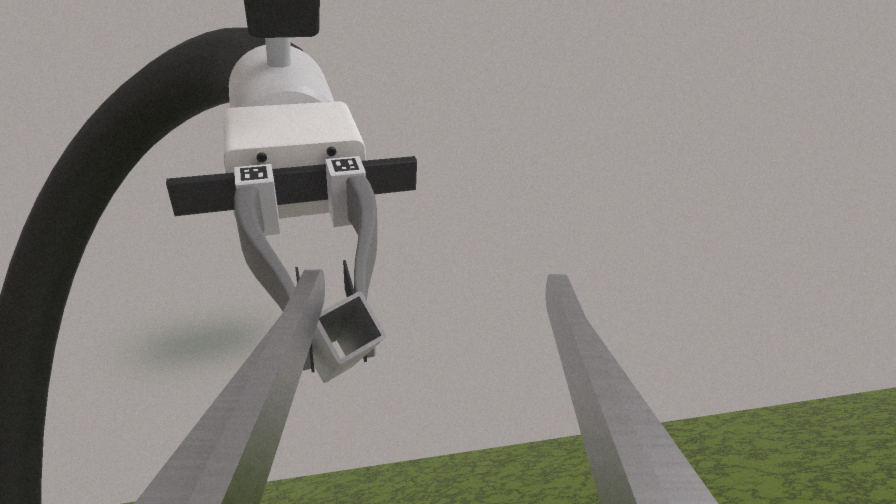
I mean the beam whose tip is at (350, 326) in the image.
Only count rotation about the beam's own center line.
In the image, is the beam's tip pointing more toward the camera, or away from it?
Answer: toward
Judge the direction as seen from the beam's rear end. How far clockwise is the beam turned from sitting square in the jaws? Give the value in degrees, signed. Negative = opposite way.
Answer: 20
